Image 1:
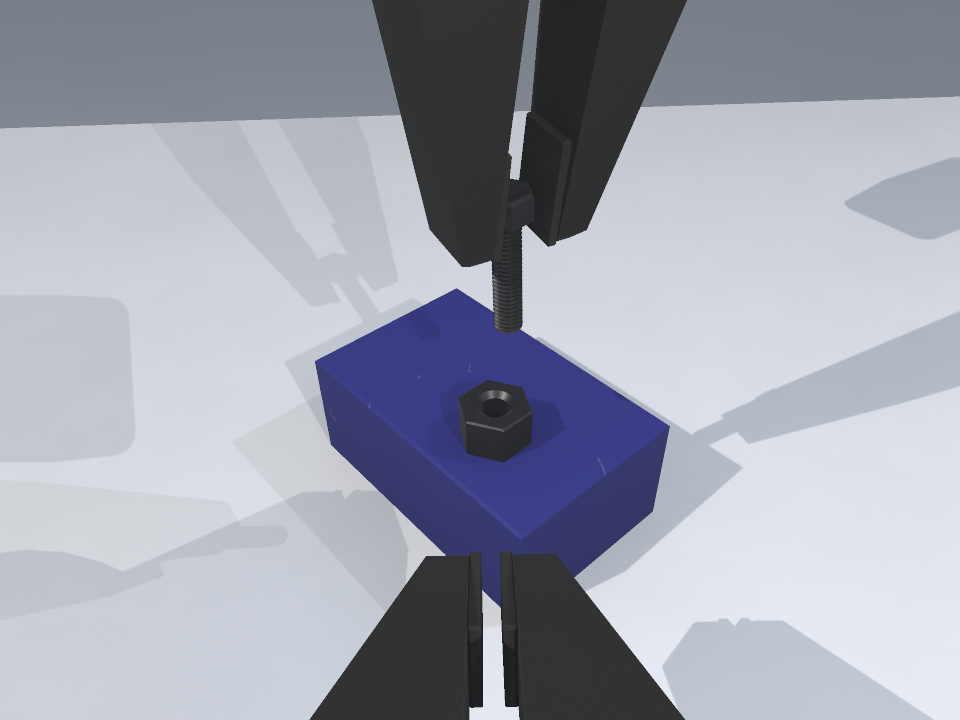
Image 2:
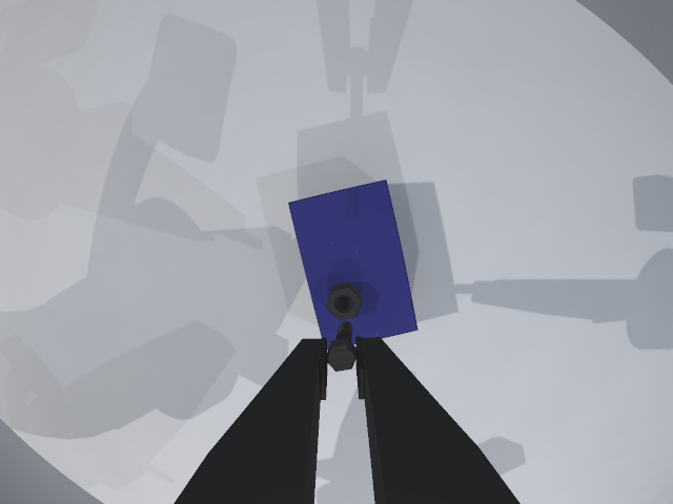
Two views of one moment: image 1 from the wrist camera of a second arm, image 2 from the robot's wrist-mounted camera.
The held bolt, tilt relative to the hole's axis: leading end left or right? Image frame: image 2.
right
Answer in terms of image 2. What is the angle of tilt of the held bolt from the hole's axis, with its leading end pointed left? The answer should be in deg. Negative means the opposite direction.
-1.9
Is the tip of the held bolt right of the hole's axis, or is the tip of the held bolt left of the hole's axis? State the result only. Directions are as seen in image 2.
right
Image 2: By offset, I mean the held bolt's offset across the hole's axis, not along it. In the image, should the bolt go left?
Yes
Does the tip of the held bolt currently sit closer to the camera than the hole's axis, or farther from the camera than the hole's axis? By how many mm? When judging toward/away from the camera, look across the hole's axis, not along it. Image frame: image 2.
3.5 mm farther
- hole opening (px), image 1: (495, 403)
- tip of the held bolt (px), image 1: (508, 325)
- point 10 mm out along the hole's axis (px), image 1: (495, 370)
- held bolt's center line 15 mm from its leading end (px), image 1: (506, 263)
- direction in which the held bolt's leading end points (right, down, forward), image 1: [0.04, 0.75, 0.66]
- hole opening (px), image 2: (344, 303)
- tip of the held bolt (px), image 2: (345, 327)
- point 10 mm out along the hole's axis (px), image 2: (343, 309)
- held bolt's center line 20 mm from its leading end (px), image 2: (342, 346)
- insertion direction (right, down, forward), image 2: [0.04, -0.12, 0.99]
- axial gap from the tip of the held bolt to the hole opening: 24.3 mm
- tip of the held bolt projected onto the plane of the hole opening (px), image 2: (346, 311)
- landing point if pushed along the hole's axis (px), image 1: (507, 411)
